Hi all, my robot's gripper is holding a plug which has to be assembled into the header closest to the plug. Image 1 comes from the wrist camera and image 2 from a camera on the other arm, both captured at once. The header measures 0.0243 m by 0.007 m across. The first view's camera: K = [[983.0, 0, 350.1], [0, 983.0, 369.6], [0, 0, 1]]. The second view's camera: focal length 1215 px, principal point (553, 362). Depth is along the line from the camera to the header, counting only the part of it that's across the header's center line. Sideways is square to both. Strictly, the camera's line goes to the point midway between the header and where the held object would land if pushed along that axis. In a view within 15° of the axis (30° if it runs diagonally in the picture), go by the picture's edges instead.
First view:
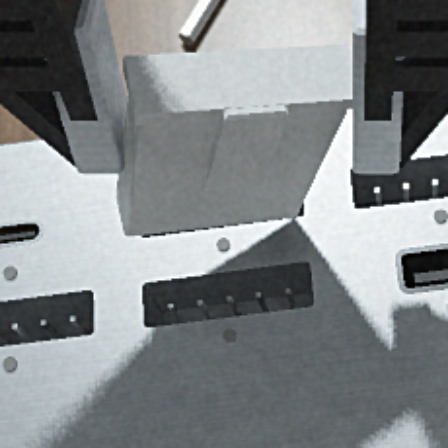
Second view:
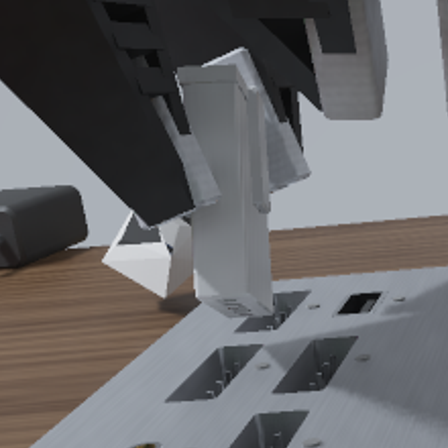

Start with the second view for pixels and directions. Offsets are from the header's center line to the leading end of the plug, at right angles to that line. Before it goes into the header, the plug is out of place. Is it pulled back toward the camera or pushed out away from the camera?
Pulled back
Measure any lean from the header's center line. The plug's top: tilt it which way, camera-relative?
Toward the camera.
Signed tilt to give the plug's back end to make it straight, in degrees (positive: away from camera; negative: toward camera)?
-20°
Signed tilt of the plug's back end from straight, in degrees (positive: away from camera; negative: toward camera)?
+20°
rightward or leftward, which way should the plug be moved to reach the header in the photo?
leftward
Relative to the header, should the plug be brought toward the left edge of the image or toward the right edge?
It should be brought toward the left edge.
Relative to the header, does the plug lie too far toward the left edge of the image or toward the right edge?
It lies too far toward the right edge.
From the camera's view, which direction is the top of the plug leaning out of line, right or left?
Right
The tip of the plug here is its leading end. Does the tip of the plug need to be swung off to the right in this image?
Yes.
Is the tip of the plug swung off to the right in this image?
No.
